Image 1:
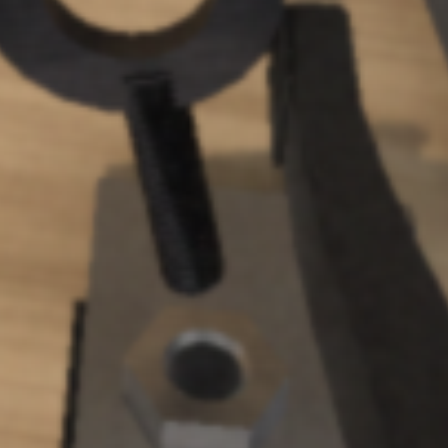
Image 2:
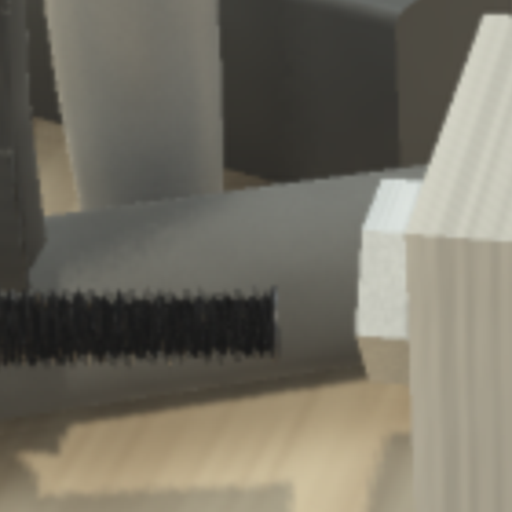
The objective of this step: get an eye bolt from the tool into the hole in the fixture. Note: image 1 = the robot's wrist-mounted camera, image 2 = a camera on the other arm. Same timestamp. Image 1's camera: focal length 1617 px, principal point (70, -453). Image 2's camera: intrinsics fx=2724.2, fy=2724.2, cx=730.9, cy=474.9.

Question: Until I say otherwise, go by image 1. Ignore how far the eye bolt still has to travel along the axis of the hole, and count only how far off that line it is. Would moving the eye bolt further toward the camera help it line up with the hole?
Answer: Yes

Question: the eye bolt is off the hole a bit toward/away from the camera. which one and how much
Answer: away, 4.4 mm

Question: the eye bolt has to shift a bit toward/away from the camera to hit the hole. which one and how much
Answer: toward, 4.4 mm

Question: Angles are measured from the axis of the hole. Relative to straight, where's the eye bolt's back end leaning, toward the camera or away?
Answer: It's leaning toward the camera.

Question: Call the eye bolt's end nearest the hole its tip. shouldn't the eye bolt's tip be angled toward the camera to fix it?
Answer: yes

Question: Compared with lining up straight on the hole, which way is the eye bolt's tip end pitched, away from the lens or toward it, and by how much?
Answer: Away from the lens, 4°

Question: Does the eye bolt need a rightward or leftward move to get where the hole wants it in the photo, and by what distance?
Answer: Rightward, 2.6 mm

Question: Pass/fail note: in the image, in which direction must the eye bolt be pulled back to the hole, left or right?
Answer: Right

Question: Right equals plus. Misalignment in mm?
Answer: -2.6 mm

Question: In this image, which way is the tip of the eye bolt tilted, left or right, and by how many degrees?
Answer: Right, 14 degrees

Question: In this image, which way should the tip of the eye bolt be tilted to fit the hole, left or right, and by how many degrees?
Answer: Left, 14 degrees

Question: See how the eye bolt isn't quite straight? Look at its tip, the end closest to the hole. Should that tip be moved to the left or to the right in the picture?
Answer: Left
